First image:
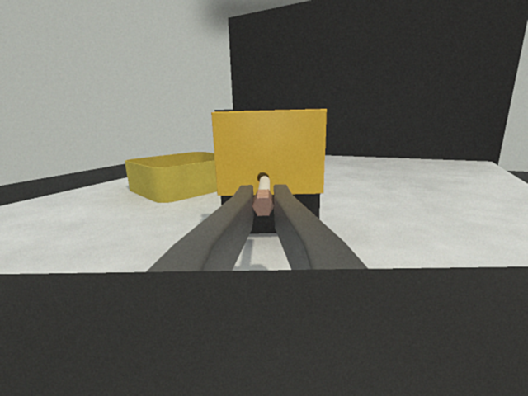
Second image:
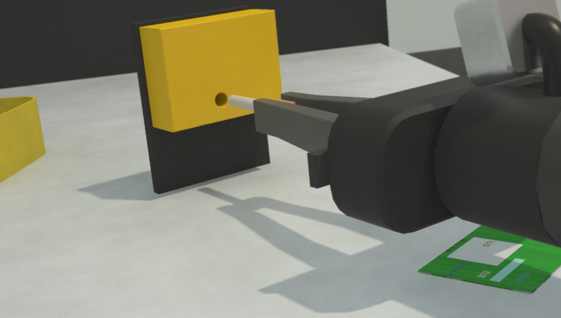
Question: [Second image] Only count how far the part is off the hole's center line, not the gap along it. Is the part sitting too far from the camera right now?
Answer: Yes
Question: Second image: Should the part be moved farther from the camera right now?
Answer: No
